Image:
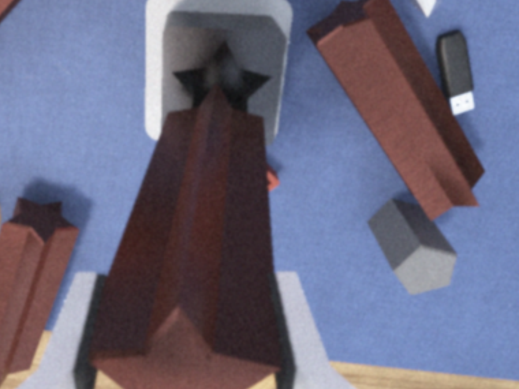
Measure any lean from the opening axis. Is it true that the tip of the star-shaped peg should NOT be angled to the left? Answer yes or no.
no

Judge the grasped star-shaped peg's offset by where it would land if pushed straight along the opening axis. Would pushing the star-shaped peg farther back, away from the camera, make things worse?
Yes

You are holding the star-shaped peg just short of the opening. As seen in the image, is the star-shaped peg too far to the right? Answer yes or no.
No

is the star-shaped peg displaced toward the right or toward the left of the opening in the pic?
toward the left

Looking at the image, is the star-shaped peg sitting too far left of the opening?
Yes

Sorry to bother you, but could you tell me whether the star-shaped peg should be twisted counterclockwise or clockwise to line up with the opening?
Clockwise

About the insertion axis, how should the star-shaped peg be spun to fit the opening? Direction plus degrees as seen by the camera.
CW 2°

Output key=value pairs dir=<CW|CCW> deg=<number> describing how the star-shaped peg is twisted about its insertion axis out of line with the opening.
dir=CCW deg=2
